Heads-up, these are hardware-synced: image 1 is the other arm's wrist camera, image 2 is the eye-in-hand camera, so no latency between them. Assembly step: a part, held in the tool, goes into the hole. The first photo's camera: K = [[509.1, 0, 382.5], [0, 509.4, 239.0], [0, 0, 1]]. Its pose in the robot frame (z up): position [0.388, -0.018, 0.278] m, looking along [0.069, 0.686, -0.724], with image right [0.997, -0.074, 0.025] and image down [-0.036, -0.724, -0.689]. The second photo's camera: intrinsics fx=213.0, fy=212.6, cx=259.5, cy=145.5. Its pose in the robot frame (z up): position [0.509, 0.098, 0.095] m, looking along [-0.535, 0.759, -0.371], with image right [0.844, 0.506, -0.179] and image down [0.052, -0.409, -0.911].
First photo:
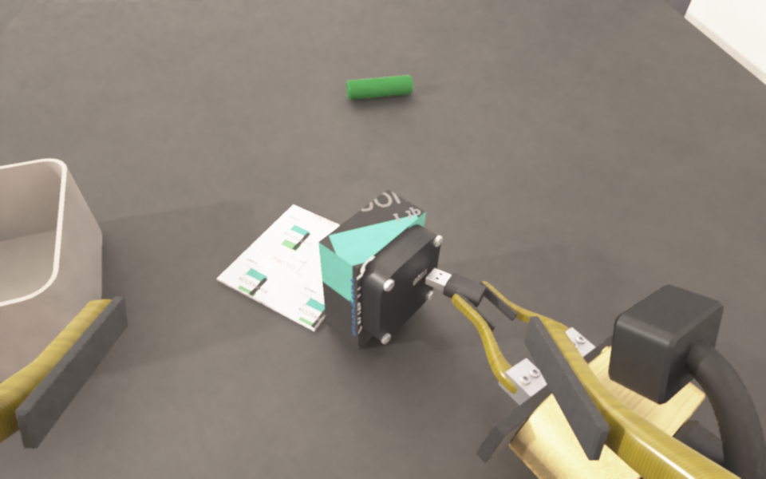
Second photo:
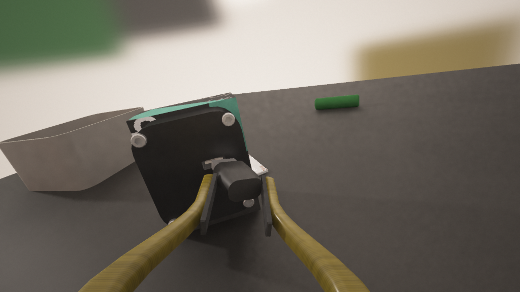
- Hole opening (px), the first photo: (420, 277)
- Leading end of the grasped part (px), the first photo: (429, 275)
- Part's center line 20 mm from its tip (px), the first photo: (461, 288)
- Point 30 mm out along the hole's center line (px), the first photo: (462, 305)
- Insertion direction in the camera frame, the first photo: [-0.76, -0.49, 0.44]
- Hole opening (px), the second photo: (214, 162)
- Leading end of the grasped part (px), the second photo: (223, 163)
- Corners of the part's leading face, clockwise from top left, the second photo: (211, 160), (234, 158), (234, 166), (211, 168)
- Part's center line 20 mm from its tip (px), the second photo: (235, 177)
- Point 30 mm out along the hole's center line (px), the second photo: (217, 192)
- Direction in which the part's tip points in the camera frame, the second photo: [-0.42, -0.25, 0.87]
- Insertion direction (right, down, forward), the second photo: [-0.24, -0.33, 0.92]
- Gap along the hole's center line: 4 mm
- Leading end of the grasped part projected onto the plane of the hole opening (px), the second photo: (222, 160)
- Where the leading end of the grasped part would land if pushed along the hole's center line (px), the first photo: (424, 272)
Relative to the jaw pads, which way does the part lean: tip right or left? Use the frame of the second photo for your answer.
Left
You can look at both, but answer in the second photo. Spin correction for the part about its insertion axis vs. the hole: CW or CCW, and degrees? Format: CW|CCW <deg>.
CCW 15
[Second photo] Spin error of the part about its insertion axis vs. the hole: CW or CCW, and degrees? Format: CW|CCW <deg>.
CW 15
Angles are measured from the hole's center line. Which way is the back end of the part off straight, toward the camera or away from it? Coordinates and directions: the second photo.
Toward the camera, by 3°.
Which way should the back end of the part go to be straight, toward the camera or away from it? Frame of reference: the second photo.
Away from the camera, by 3°.
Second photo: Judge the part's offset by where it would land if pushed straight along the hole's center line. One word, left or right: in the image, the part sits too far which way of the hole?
right
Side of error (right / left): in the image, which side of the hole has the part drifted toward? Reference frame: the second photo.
Right
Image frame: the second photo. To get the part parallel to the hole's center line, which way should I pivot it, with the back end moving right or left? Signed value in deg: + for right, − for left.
-11
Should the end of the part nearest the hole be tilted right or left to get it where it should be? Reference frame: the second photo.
right
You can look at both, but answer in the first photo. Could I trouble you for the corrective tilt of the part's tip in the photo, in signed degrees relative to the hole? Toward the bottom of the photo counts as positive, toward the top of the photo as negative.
-10°
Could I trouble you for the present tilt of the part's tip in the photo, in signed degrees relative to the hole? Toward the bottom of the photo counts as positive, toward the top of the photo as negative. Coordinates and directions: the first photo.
+10°
